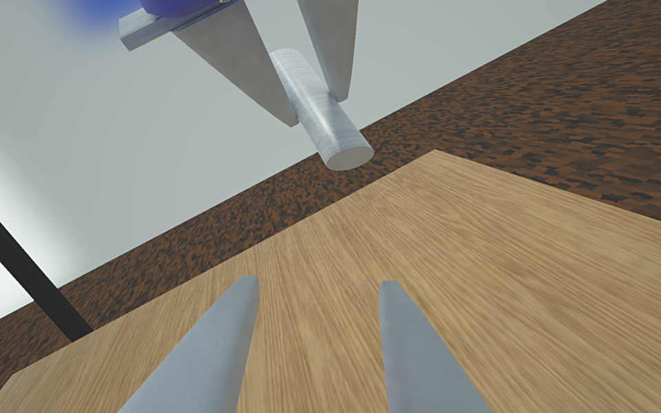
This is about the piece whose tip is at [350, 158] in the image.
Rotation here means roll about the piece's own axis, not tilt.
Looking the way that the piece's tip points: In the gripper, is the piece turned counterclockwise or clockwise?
counterclockwise

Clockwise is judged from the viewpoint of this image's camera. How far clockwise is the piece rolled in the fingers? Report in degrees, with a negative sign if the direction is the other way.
18
